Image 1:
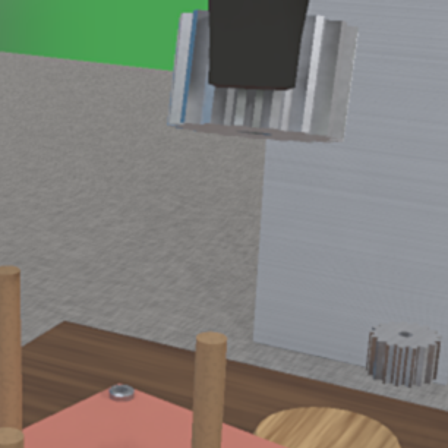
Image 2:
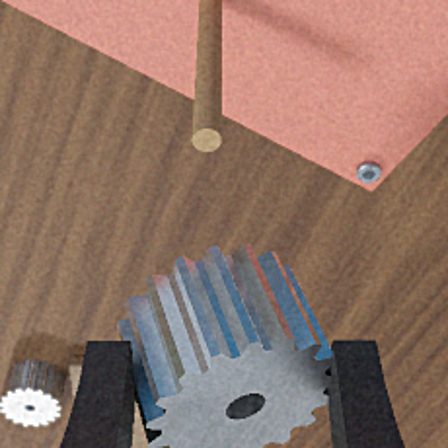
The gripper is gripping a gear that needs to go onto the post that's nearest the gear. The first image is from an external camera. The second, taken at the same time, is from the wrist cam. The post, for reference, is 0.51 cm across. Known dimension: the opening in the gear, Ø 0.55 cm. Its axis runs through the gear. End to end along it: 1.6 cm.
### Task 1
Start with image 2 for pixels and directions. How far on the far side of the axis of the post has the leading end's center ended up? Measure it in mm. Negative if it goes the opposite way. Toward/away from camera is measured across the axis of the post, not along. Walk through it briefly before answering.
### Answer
Image 2: leading end at [208, 310], post at [206, 140]
Image 1: leading end at [254, 133], post at [211, 337]
Let g be the gap along the axis, d the offset away from image 2's camera, and s the offset to the right in image 2
s ≈ 1.0 mm
In image 2 it looks 24.7 mm out along the axis: 0.61 g + 0.79 d = 24.7
In image 1 it looks 31.8 mm out along the axis: 0.92 g - 0.03 d + 0.39 s = 31.8
Solving: g = 34.3 mm, d = 4.8 mm
Answer: +4.8
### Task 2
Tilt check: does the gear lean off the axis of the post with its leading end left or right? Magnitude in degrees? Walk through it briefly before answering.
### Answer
Leading end at [208, 310]
10 mm back along its center line: [230, 366]
If it were straight, that would be at [207, 367]
The difference has a component of 23.0 px right
At about 7.33 px/mm, that's 23.0 / 7.33 = 3.1 mm
Its back end leans asin(3.1 / 10) = 18° that way, so its leading end points left
Answer: Left, 18 degrees
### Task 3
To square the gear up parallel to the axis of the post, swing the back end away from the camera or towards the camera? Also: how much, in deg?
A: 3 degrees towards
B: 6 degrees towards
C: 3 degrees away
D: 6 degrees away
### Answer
A
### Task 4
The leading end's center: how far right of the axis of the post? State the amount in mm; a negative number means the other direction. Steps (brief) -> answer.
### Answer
Leading end at [208, 310], post at [206, 140]
Gap along the axis ≈ 34.3 mm
Pushed straight on, it lands at [211, 162]
Its miss has a component of 5.5 px right
Scale that way ≈ 5.72 px/mm
Offset = 5.5 / 5.72 = 1.0 mm
Answer: +1.0
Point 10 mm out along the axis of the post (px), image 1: [214, 281]
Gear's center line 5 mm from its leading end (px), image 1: [258, 100]
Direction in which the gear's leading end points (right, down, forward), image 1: [-0.10, 0.99, 0.12]
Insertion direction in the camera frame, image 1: [0.02, 0.91, 0.40]
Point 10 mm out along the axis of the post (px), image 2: [205, 177]
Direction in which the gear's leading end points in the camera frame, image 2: [-0.30, -0.61, 0.73]
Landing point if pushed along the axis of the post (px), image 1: [241, 338]
